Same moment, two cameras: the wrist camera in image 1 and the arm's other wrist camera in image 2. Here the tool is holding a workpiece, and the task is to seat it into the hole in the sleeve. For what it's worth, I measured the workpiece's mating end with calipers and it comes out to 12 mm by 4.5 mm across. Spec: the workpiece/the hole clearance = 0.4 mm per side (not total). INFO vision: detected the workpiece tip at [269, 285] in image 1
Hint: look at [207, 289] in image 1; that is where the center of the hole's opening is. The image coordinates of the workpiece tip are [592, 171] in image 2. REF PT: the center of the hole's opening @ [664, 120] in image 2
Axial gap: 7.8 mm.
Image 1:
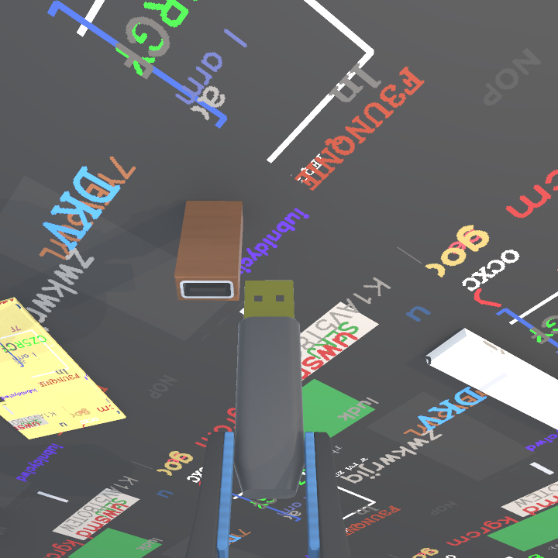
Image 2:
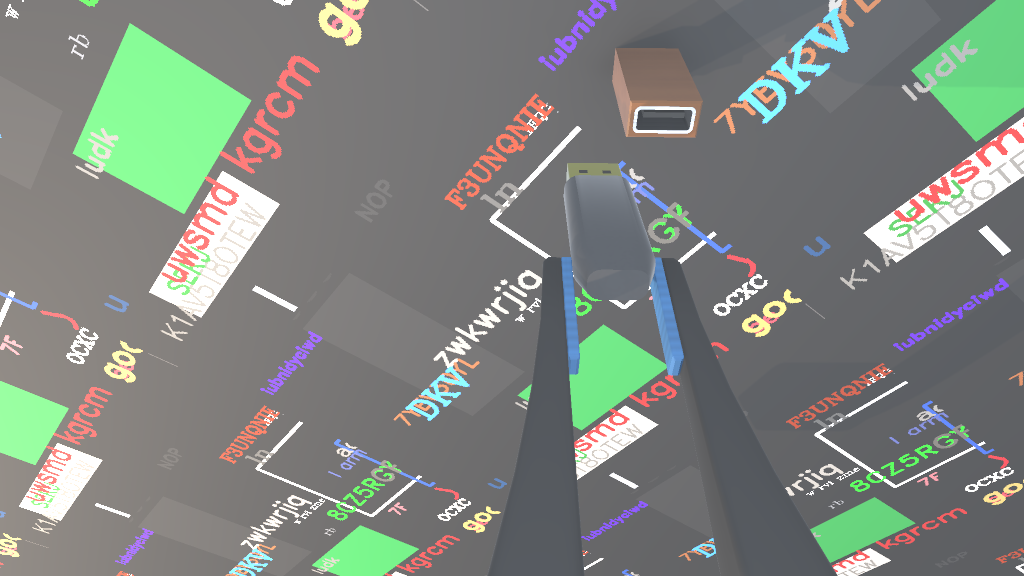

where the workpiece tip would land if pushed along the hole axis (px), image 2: [589, 155]
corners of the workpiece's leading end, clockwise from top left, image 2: [567, 162], [618, 162], [616, 181], [566, 180]
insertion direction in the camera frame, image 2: [0.01, -0.64, 0.77]
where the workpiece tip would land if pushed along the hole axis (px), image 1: [269, 263]
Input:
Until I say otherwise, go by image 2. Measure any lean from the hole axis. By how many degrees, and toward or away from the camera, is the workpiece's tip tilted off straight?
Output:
8 degrees, away from the camera.
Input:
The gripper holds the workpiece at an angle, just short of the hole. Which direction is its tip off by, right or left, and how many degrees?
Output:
Left, 2 degrees
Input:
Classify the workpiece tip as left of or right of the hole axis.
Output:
left
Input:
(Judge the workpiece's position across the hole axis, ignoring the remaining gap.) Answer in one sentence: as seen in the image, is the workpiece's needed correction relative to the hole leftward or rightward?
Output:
Its needed correction is rightward.
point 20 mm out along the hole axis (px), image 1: [201, 347]
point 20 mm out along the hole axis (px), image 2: [678, 162]
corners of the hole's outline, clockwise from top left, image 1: [182, 282], [230, 282], [231, 296], [184, 296]
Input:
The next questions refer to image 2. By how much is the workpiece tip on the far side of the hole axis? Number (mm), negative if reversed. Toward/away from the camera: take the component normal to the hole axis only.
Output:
3.7
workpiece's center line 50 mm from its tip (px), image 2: [616, 278]
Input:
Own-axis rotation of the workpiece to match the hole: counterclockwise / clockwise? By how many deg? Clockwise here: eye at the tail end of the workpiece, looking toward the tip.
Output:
0°
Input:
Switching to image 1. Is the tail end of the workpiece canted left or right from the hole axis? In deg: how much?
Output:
right, 1°
